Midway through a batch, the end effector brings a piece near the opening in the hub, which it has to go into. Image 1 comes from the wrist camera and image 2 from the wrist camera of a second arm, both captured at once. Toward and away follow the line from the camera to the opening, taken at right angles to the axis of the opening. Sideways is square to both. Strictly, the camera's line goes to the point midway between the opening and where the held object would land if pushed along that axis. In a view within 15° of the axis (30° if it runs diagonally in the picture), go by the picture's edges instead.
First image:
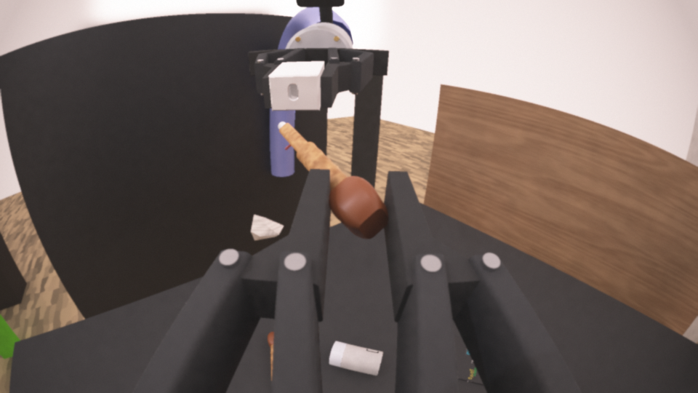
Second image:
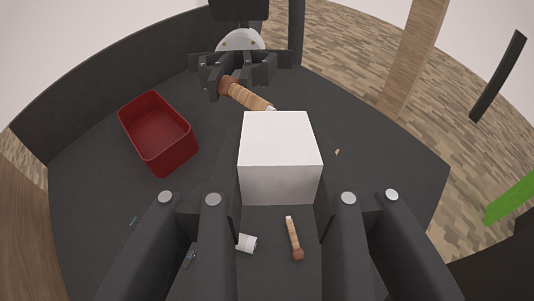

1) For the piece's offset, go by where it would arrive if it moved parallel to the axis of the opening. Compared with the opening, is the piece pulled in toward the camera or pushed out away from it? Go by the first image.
Pushed out

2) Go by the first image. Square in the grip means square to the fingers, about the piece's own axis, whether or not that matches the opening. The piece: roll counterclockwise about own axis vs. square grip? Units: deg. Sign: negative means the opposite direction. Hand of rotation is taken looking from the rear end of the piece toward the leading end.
30

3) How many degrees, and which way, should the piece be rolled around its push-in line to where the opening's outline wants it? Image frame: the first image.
30° clockwise.

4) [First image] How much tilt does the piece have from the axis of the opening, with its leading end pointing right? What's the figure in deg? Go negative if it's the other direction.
-29

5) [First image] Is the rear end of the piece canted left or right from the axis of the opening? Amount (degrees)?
29° right

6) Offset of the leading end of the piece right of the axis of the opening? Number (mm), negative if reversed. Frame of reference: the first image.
5

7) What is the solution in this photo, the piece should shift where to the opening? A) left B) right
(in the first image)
A
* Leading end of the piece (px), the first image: [284, 128]
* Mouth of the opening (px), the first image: [293, 92]
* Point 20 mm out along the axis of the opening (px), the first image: [285, 104]
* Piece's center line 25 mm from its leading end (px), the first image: [306, 152]
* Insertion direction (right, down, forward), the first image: [0.01, -0.63, 0.77]
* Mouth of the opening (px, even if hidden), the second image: [275, 128]
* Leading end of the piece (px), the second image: [272, 114]
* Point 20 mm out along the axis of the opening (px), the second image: [274, 108]
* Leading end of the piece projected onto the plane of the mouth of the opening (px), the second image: [275, 143]
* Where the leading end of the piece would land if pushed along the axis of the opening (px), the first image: [294, 107]
